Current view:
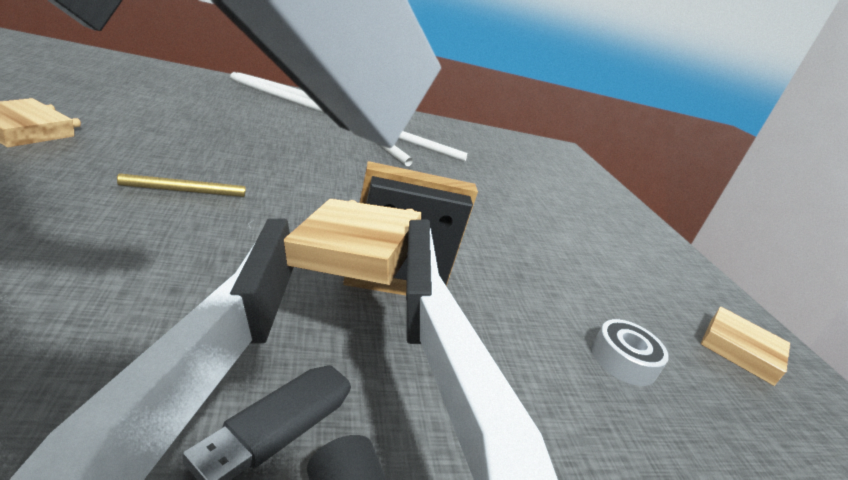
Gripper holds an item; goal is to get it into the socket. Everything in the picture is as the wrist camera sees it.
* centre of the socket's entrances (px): (417, 216)
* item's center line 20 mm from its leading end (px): (359, 235)
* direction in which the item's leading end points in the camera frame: [0.29, -0.46, 0.84]
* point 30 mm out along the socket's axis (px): (422, 259)
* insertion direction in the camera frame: [-0.06, -0.51, 0.86]
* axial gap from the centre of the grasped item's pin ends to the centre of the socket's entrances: 6.1 mm
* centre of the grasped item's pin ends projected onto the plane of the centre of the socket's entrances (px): (382, 202)
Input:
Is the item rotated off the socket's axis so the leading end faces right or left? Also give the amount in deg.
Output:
20° right
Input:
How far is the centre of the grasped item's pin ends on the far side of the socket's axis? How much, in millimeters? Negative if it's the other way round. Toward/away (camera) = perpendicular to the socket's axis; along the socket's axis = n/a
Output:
-6.3
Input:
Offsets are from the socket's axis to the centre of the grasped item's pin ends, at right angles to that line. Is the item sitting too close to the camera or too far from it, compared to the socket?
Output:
Too close
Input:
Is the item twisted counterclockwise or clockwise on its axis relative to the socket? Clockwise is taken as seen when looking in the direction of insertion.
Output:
counterclockwise
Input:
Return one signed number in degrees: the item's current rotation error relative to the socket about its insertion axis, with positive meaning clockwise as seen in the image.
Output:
-13
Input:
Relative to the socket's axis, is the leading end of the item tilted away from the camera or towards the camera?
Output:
away
